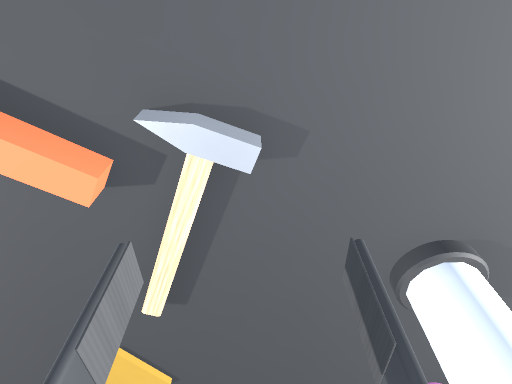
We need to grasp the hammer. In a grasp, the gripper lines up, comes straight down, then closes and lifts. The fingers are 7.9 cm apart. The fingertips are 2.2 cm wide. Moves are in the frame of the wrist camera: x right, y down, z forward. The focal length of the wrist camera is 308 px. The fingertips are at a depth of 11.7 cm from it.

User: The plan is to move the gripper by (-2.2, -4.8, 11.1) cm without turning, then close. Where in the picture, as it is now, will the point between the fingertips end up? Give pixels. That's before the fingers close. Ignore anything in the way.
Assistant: (218, 162)

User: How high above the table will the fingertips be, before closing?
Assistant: 2.3 cm

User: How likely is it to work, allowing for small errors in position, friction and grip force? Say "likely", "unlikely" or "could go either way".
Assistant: unlikely

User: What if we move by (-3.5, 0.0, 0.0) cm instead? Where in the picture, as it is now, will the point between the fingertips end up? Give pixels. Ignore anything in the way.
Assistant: (149, 260)

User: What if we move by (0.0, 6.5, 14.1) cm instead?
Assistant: (249, 300)

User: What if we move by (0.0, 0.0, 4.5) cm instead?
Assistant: (246, 241)

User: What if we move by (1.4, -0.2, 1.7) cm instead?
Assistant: (276, 247)
